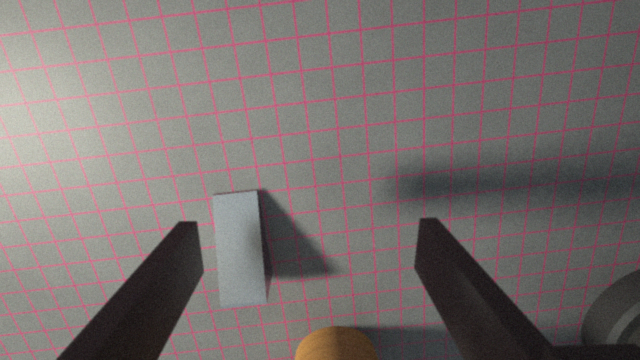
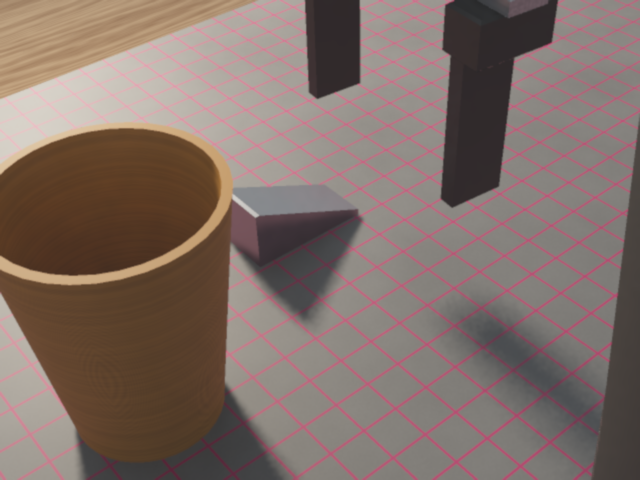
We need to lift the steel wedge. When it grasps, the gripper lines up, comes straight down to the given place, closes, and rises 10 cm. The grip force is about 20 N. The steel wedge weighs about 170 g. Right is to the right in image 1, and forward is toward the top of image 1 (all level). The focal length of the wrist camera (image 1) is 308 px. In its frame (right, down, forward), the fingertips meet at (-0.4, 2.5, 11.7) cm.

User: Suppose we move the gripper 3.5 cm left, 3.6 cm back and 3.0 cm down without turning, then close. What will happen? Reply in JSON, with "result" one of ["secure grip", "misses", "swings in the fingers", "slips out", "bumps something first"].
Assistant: {"result": "misses"}

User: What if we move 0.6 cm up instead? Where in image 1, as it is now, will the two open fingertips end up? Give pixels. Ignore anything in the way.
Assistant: (195, 255) and (421, 251)

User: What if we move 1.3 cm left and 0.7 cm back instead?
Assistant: (168, 263) and (381, 259)

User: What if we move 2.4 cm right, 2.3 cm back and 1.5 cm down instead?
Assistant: (271, 273) and (451, 269)

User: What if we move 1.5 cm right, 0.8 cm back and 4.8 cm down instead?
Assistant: (261, 212) and (413, 210)

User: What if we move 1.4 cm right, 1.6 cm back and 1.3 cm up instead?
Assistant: (233, 304) and (461, 299)

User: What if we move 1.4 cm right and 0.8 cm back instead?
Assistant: (240, 265) and (449, 261)
